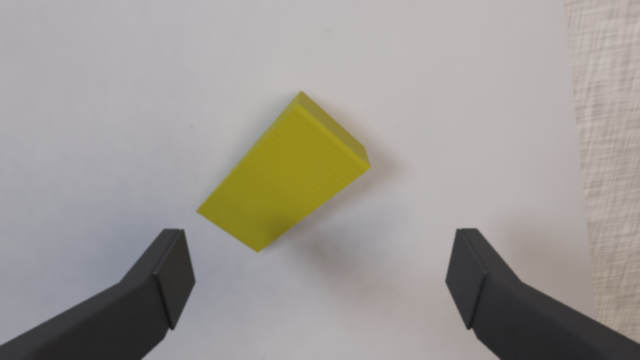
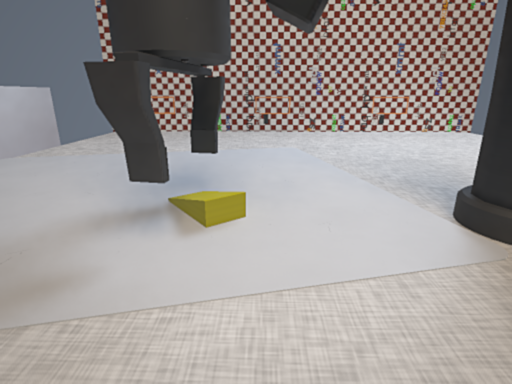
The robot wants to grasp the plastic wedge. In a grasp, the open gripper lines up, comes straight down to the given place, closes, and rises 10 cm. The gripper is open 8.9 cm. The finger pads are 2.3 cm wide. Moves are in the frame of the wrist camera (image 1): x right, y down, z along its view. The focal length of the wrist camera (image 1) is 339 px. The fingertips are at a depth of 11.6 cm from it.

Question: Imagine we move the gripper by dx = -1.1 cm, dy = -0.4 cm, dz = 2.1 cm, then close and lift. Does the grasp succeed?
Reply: No
